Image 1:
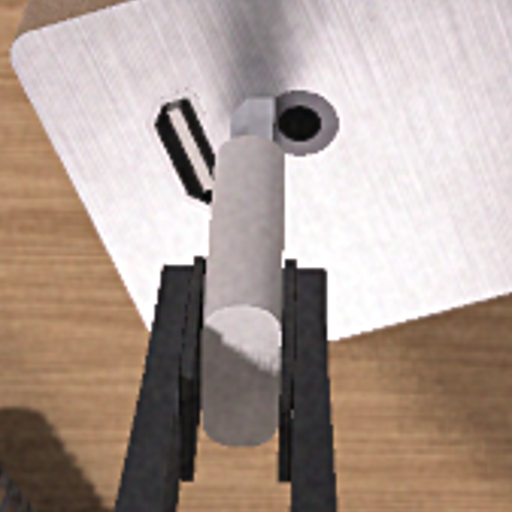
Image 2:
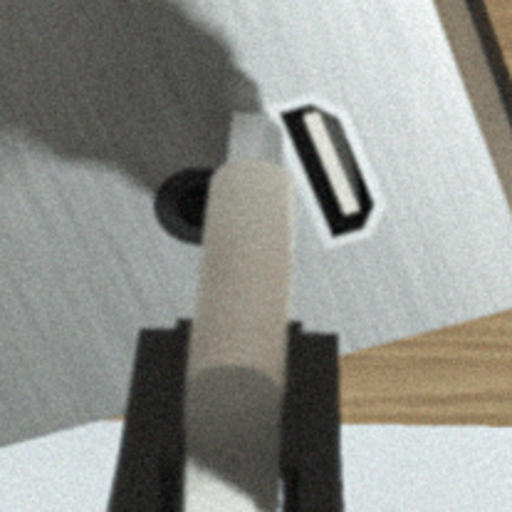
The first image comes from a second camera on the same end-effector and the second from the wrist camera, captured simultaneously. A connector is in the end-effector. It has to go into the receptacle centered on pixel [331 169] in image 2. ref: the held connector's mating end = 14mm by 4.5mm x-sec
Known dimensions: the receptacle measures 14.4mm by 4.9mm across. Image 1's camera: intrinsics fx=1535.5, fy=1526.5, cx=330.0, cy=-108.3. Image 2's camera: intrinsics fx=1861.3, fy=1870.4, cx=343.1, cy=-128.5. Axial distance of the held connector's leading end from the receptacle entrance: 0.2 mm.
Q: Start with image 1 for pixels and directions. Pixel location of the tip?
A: (252,149)
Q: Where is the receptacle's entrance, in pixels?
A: (191,154)
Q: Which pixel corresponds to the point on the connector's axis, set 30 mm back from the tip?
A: (242,343)
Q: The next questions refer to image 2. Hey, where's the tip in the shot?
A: (257,177)
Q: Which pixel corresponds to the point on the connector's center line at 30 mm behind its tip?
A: (236,412)
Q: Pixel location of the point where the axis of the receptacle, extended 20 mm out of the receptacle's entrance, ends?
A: (331,315)
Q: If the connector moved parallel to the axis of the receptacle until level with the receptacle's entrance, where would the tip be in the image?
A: (257,176)
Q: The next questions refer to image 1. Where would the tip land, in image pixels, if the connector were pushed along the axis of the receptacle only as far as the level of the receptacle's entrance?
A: (252,148)
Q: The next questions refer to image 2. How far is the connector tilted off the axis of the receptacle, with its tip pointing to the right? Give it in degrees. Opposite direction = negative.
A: 1
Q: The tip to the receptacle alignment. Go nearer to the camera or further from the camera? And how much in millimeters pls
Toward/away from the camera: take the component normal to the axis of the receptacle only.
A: Nearer, 1 mm
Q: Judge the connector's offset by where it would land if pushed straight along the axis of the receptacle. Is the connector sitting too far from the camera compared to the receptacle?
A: Yes
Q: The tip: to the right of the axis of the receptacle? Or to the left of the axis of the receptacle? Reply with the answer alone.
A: Left
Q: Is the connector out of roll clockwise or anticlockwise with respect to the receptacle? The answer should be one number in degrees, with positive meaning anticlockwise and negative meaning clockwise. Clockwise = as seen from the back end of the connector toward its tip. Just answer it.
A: -21
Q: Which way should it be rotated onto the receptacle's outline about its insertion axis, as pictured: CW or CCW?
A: CCW
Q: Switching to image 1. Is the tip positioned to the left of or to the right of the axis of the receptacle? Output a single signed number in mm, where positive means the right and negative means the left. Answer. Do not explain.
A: 7
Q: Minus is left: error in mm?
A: 7 mm
